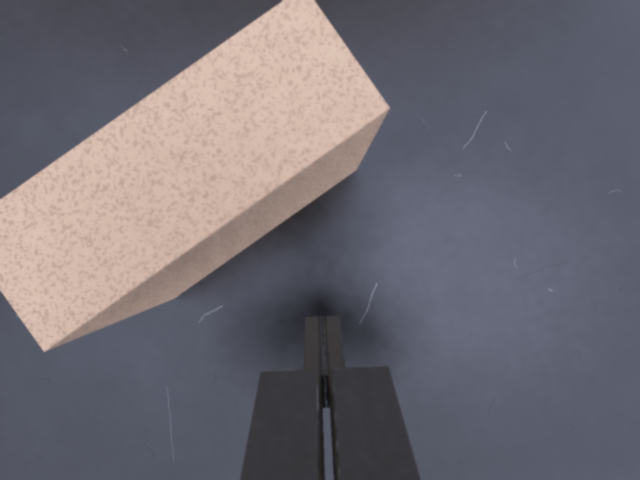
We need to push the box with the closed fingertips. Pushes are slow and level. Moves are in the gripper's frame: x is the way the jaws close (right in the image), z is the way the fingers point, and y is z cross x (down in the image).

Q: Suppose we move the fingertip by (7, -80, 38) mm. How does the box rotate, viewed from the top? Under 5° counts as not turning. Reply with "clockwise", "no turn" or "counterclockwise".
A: counterclockwise

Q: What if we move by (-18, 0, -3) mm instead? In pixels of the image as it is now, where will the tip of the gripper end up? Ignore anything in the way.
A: (273, 338)
